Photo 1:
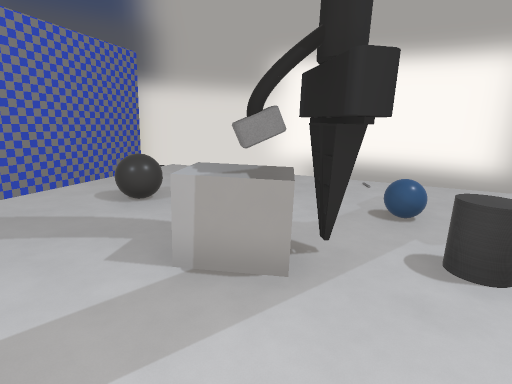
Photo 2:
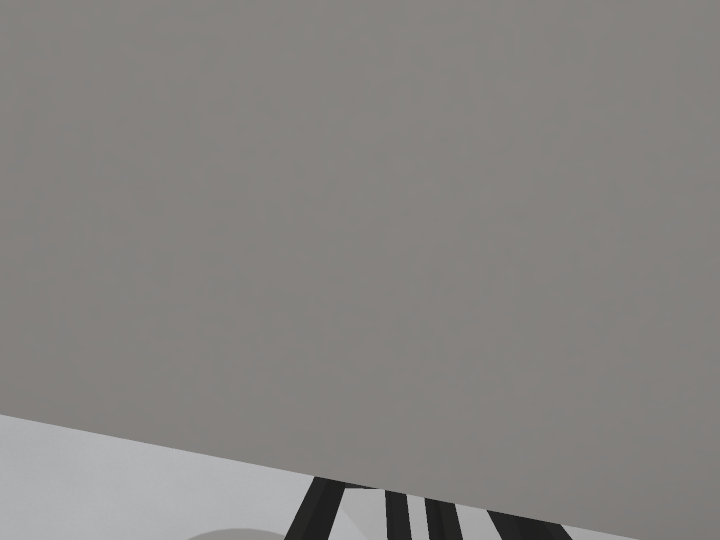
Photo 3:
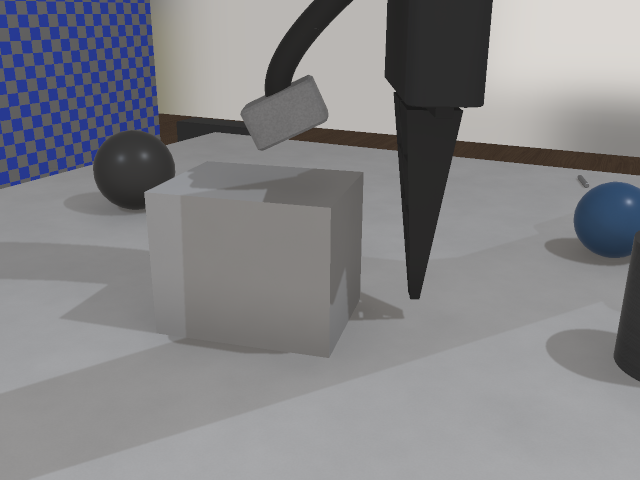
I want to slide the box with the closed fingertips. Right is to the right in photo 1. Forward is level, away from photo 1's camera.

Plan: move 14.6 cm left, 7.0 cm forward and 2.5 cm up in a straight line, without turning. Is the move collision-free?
No
